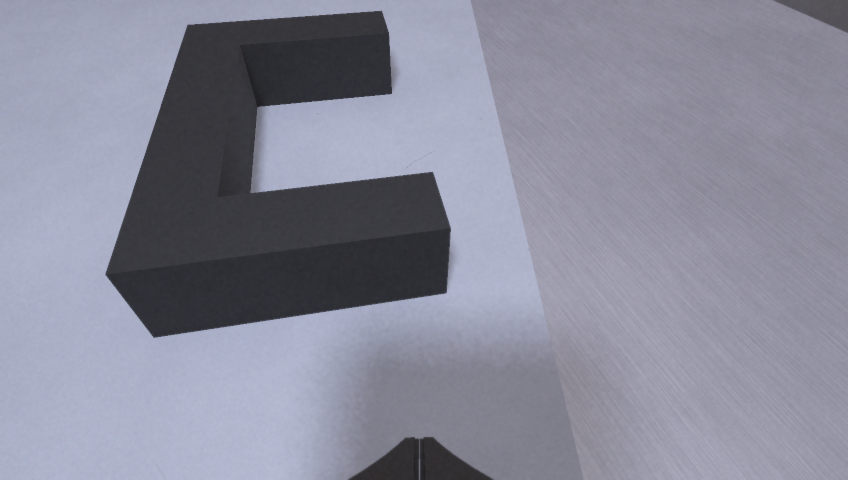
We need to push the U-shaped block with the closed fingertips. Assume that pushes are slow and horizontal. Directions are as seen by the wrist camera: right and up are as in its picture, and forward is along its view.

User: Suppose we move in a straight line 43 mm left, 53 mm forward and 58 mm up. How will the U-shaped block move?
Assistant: It slides along with almost no turn.
